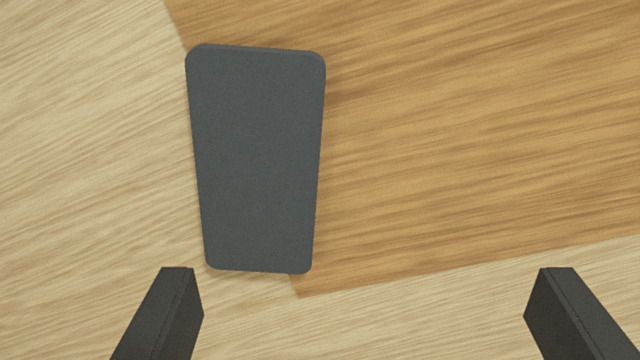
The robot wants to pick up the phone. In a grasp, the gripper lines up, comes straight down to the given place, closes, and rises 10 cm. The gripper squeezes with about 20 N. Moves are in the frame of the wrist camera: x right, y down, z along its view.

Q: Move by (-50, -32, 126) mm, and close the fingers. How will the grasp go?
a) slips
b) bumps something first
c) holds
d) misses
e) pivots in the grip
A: c

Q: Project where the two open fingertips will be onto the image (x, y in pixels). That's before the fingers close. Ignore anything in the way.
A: (176, 180) and (337, 180)
